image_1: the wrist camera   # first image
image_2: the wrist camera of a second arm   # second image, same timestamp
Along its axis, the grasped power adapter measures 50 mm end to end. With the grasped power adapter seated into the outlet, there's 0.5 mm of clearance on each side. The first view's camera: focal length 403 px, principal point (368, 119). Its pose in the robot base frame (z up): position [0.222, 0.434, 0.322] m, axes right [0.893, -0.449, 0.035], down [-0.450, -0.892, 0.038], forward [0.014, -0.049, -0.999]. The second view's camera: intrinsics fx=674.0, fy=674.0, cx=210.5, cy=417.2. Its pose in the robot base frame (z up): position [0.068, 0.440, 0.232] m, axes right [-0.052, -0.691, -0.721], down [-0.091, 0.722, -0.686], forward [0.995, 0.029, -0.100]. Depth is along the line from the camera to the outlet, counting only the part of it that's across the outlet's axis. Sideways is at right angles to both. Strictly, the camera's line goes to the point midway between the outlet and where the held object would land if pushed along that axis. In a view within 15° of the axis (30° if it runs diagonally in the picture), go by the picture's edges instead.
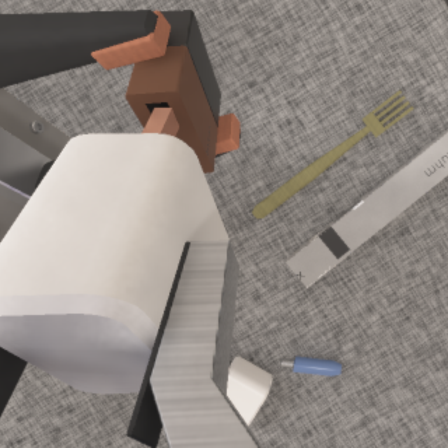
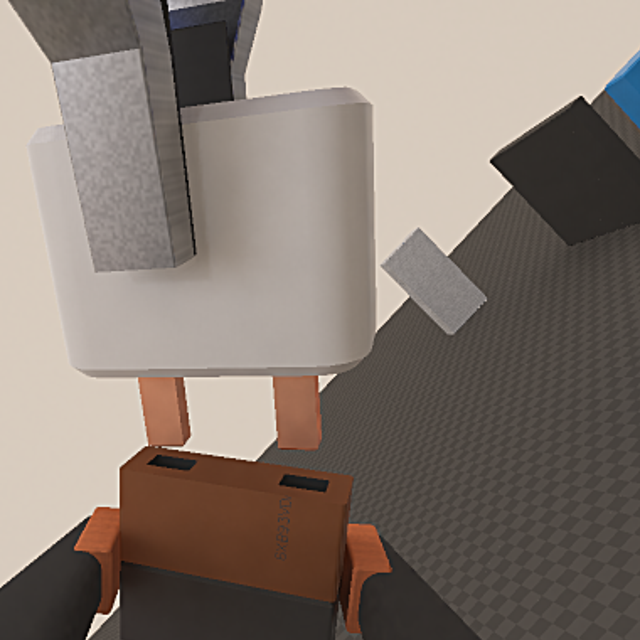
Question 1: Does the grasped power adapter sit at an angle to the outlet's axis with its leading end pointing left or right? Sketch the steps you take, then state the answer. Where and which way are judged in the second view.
Leading end at (233, 444)
50 mm back along its center line: (197, 110)
If it were straight, that would be at (252, 111)
The difference has a component of 53.0 px left
At about 7.22 px/mm, that's 53.0 / 7.22 = 7.3 mm
Its rear end leans asin(7.3 / 50) = 8° that way, so its leading end points right
So: Right

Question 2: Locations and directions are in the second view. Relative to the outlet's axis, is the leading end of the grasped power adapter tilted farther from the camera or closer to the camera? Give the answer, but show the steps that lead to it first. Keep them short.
If it were straight, the grasped power adapter would be seen about 70° from end-on
It's seen about 66° from end-on
Its rear end leans 70 - 66 = 4° closer to the camera, so its leading end points farther from the camera
So: Farther

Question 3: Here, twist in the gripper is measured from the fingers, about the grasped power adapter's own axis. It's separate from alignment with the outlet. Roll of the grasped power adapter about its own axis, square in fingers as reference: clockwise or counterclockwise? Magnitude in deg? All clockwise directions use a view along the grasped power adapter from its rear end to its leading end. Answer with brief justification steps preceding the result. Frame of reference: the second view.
Across its leading end, its midline runs from (152, 442) to (320, 446)
Square in the fingers, that would run from (152, 442) to (320, 446)
So it's rolled about 0°
So: 0°

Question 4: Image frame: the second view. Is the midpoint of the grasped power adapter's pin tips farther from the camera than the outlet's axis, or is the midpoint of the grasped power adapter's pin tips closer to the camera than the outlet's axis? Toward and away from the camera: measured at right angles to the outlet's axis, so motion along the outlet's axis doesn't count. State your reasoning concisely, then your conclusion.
The second view: leading end at (233, 444), outlet at (236, 472)
The first view: leading end at (180, 146), outlet at (175, 139)
Let g be the gap along the axis, d the offset away from the second view's camera, and s the offset to the right in the second view
s ≈ -0.8 mm
In the second view it looks 4.5 mm out along the axis: 0.93 g + 0.38 d = 4.5
In the first view it looks 1.6 mm across the axis (right is positive): 0.81 d + 0.58 s = 1.6
Solving: g = 3.8 mm, d = 2.5 mm
So: Farther
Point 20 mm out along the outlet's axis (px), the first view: (163, 206)
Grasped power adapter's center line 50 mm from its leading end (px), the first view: (96, 361)
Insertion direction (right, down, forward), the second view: [-0.04, 0.95, 0.30]
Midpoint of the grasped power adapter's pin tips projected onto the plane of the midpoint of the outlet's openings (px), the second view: (232, 466)
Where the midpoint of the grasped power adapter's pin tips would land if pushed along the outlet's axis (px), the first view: (182, 135)

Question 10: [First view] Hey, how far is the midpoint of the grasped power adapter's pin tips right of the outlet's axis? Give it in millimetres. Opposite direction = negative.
+1.6

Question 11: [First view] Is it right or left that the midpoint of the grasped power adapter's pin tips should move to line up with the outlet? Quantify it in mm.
Left, 1.6 mm

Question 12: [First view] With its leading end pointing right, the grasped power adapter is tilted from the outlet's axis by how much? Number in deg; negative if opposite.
+9

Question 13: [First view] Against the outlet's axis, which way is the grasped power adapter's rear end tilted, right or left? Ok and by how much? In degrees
Left, 9°
